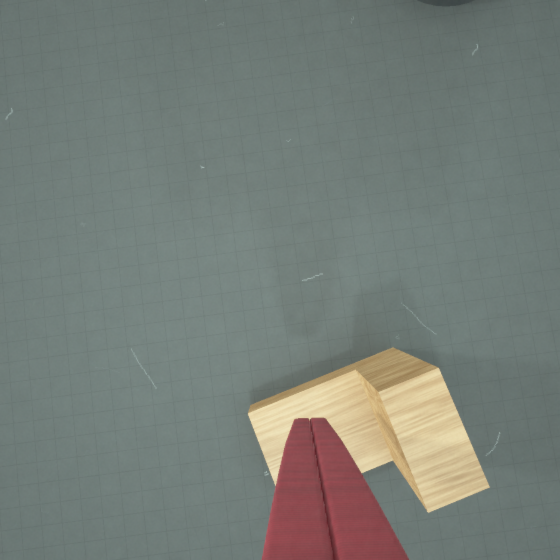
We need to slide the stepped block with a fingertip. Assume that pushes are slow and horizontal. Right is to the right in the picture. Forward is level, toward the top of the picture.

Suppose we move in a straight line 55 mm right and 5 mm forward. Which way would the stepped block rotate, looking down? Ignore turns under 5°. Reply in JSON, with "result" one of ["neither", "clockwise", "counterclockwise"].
{"result": "clockwise"}

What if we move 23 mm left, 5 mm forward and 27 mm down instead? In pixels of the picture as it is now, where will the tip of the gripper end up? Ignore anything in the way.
[264, 394]

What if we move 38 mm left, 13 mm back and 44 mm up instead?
[201, 524]

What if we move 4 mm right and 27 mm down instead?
[313, 403]

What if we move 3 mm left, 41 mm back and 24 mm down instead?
[300, 485]

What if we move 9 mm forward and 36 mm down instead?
[304, 381]

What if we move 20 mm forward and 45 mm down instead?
[303, 359]
